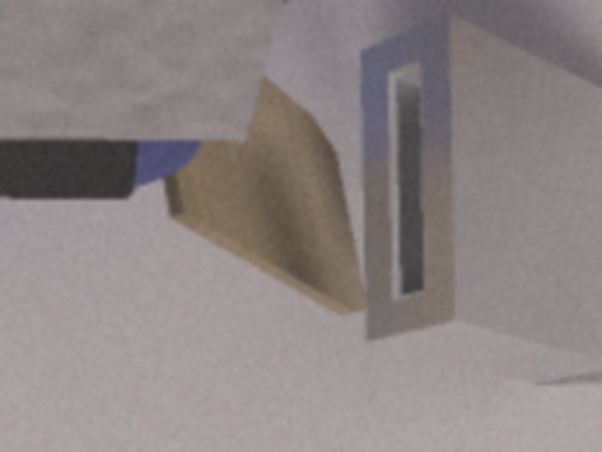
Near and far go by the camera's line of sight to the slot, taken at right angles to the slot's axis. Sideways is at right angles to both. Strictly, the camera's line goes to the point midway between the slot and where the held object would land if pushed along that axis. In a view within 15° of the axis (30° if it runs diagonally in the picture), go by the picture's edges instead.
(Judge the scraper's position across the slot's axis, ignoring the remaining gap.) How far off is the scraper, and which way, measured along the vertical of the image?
8.0 mm toward the bottom
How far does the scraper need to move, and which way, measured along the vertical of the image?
8.0 mm toward the top
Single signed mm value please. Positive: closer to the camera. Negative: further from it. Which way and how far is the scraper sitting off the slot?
-4.7
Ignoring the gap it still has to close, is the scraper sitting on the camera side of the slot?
No
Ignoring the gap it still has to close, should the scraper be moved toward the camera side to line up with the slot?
Yes
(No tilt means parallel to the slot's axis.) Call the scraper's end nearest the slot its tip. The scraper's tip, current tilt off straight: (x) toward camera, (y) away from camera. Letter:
y
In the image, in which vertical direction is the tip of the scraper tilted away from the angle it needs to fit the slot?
Down
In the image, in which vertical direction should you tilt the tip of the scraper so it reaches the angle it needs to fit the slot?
Up
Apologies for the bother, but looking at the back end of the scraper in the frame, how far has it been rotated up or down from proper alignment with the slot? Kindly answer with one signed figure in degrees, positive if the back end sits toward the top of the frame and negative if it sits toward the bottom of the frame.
+8°
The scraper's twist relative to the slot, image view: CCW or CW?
CCW
